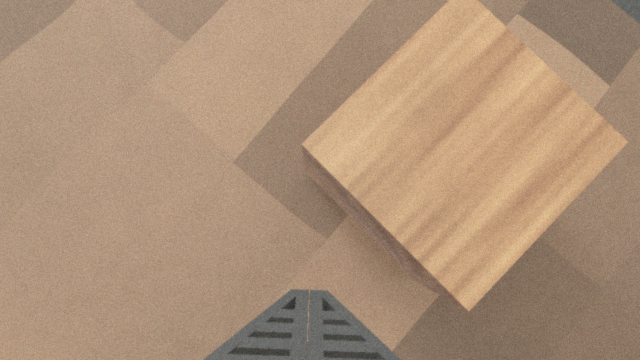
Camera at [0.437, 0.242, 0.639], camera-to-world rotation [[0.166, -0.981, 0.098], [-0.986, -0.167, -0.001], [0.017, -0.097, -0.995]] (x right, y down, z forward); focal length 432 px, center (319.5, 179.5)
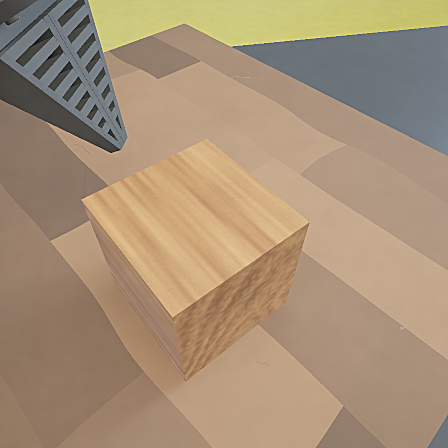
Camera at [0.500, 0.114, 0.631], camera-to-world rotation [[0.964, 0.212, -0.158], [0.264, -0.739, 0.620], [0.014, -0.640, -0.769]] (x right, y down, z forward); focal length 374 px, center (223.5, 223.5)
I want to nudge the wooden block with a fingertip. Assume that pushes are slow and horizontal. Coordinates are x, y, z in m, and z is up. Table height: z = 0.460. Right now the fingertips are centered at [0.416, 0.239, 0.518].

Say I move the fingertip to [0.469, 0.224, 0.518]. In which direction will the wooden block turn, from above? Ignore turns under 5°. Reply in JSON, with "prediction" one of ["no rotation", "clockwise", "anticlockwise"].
{"prediction": "clockwise"}
